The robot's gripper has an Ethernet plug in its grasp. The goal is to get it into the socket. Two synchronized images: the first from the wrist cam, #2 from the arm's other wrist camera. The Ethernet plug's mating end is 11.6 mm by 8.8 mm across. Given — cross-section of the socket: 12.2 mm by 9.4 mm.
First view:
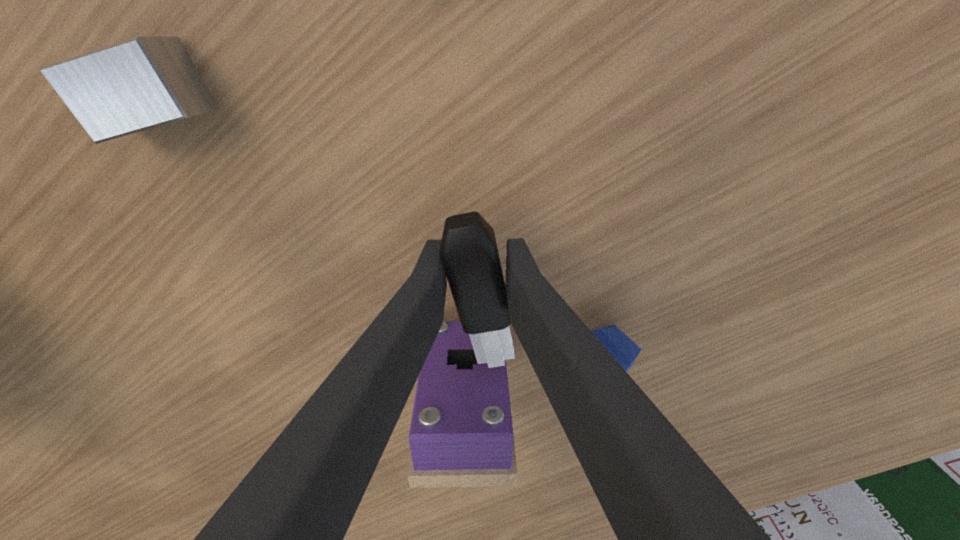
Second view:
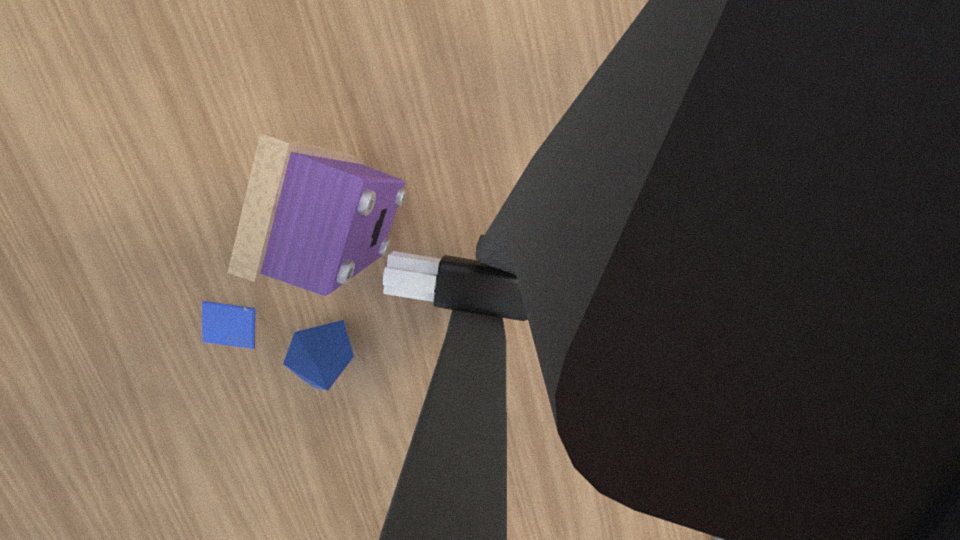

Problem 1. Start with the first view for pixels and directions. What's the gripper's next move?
Tilt the Ethernet plug's back end 11° to the right, pivoting on its tip. Shift the Ethernet plug 10 mm to the left and 7 mm away from the viewer. Then guide it straight in.
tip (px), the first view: [495, 354]
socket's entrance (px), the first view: [464, 356]
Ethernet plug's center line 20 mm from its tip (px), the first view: [483, 305]
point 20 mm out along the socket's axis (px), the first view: [463, 310]
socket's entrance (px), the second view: [378, 227]
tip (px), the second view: [388, 271]
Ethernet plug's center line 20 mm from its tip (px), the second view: [454, 282]
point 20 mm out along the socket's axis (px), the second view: [440, 250]
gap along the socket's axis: 8 mm
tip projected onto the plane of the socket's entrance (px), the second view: [362, 262]
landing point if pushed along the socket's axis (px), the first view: [495, 371]
